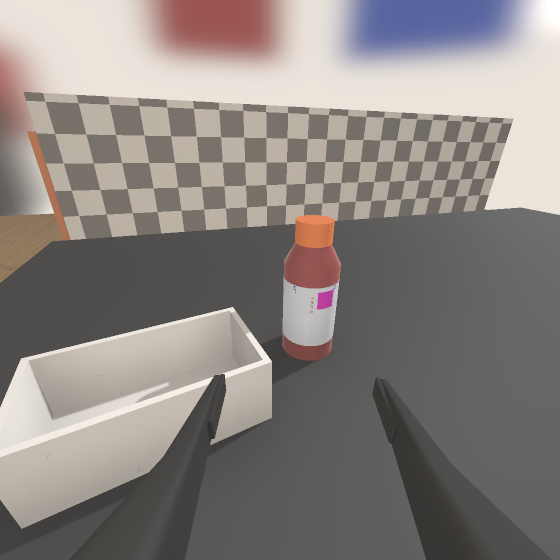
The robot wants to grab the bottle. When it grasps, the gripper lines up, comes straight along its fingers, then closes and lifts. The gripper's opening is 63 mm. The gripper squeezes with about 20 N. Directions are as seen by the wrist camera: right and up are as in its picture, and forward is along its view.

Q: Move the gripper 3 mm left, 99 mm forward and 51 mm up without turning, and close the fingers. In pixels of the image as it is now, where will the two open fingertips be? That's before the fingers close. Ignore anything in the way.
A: (245, 270) and (327, 272)

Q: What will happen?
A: A finger hits the bottle on the way in.
